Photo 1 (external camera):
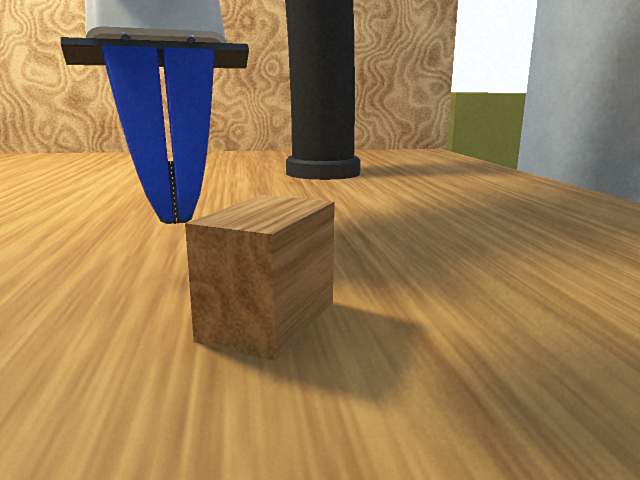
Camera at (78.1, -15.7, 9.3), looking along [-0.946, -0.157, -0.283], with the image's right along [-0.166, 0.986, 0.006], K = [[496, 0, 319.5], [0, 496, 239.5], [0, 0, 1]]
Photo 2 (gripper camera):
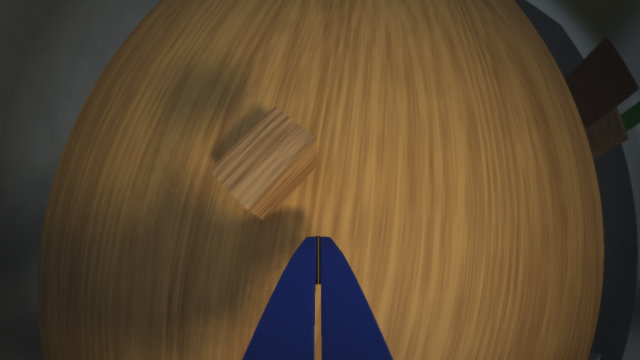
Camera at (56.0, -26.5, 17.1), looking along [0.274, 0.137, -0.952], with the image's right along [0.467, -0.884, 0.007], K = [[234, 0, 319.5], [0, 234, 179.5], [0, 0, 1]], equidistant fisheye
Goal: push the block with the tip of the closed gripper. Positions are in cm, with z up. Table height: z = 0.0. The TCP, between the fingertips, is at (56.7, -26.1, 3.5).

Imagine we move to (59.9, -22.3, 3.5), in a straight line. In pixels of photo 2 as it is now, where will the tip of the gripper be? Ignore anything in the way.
(288, 163)

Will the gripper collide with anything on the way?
Yes
